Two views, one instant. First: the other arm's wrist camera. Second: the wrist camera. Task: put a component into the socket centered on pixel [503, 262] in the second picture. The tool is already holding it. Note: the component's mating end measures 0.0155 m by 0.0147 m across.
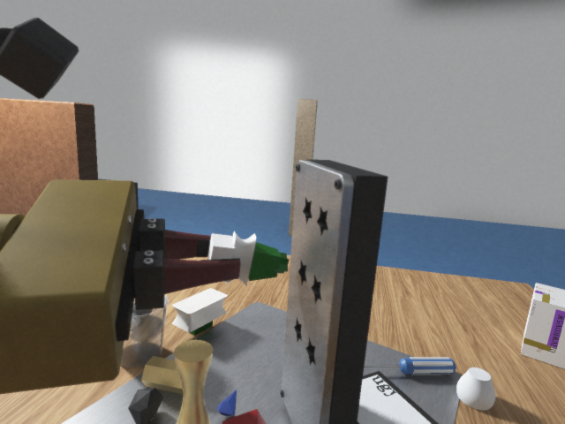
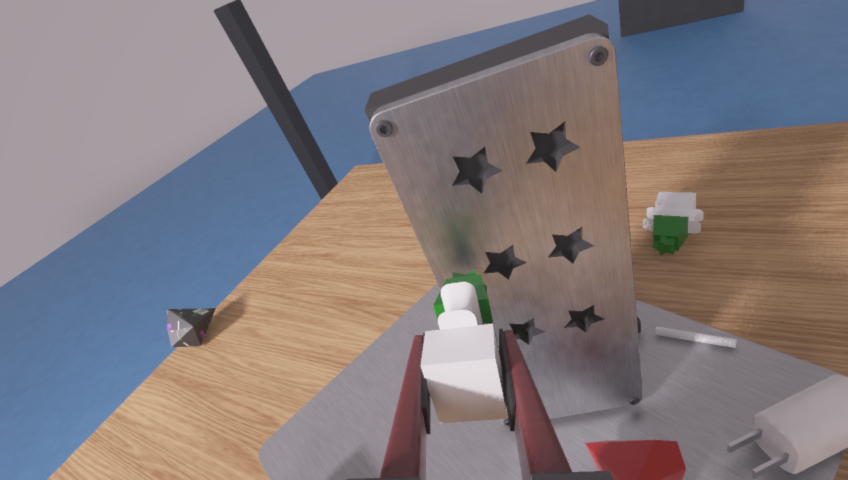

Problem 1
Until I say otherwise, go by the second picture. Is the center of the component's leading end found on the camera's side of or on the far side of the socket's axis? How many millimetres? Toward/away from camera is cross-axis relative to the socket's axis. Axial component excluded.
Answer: 1.5 mm to the far side
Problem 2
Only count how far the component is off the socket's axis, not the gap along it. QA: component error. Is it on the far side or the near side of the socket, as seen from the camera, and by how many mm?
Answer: Far side, 1.5 mm
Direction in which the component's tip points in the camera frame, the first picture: [0.95, 0.13, 0.27]
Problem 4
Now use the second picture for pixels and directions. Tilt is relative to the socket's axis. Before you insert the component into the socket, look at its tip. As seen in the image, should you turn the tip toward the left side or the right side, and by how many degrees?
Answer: The left side, 3 degrees
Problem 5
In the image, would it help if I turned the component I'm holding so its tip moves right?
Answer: No
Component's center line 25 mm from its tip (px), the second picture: (466,323)
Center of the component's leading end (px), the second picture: (467,282)
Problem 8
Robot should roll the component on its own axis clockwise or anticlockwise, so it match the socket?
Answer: anticlockwise
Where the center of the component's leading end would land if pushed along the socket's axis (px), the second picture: (466,270)
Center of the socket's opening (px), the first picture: (302,272)
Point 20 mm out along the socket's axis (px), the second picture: (510,295)
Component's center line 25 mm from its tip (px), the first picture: (253,260)
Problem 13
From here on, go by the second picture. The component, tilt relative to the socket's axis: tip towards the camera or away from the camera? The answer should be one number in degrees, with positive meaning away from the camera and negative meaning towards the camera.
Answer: 7
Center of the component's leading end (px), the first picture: (286,263)
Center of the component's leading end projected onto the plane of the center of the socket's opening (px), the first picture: (295,263)
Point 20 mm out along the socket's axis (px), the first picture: (275,274)
